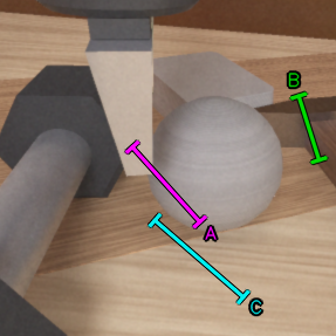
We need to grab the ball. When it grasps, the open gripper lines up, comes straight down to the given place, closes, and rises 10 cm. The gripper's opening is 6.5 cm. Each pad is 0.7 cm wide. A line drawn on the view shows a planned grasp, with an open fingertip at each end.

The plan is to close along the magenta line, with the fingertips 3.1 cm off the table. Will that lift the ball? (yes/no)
no
